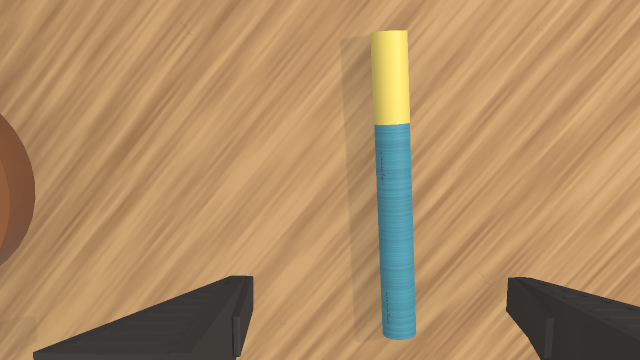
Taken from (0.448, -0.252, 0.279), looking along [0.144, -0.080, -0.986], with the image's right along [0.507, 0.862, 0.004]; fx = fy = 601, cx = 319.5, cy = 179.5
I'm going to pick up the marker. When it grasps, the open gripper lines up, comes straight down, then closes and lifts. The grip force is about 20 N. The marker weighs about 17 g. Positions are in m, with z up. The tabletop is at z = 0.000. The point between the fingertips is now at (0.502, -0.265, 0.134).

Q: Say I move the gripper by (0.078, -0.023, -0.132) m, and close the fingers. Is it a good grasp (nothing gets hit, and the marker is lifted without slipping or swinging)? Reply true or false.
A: false

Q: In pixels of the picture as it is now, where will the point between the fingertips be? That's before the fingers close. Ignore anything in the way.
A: (390, 352)

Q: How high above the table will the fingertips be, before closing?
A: 0.002 m
